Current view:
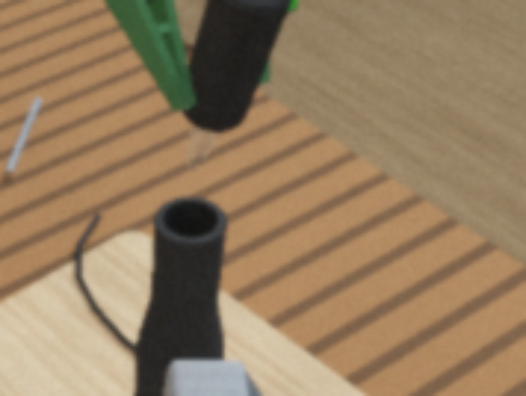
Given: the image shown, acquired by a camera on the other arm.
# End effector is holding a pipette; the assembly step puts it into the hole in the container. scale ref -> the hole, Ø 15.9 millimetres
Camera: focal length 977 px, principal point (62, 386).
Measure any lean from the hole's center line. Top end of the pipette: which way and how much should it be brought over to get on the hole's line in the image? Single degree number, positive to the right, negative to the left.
-9°
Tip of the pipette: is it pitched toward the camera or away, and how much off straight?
Away, 18°
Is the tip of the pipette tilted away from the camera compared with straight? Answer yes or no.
yes
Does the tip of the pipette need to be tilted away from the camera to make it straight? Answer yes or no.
no
